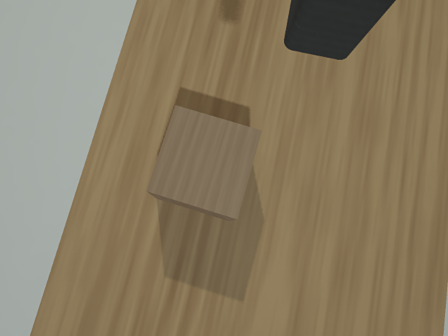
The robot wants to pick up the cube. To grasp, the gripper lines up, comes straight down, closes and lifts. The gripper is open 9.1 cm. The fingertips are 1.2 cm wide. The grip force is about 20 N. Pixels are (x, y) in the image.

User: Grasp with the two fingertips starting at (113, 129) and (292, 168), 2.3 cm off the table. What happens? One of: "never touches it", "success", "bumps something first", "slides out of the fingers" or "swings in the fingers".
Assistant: success
